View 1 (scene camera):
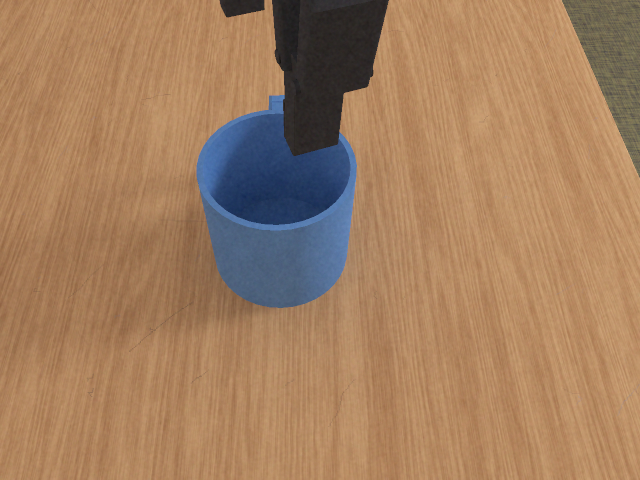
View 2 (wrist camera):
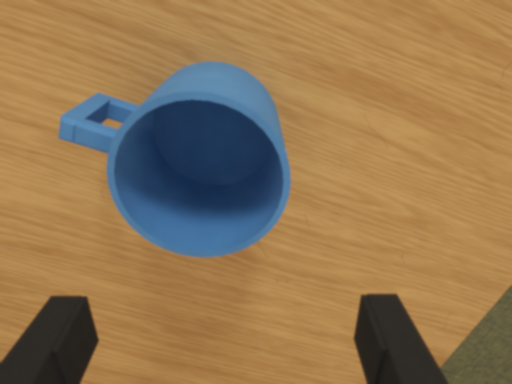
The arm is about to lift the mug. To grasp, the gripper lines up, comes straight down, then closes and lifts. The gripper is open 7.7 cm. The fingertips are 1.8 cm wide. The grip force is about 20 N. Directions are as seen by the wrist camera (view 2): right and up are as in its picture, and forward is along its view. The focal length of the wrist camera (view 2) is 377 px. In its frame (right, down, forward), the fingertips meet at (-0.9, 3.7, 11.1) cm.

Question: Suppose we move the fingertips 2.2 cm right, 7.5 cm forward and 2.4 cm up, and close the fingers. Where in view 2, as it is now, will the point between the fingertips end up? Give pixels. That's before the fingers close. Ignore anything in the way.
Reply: (282, 218)

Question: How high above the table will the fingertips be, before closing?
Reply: 8.6 cm

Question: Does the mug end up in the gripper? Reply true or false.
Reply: false
